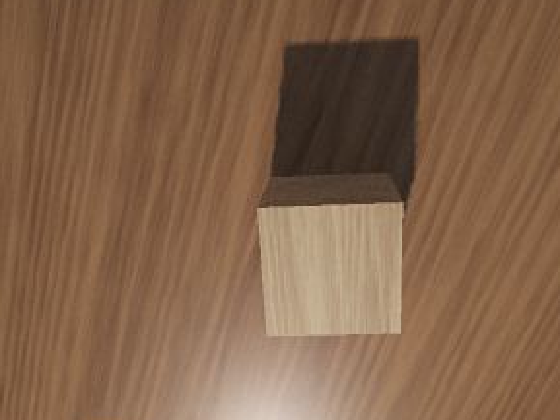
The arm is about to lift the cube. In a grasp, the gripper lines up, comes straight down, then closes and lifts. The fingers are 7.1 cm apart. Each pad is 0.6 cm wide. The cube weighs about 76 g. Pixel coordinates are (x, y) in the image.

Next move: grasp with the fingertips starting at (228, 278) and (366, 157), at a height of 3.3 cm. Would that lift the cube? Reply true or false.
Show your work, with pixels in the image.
Way in: clear.
The fingers overlap it by 1.7 cm from their tips.
They meet a corner or a slope.
That's too steep for friction to hold.
Answer: false
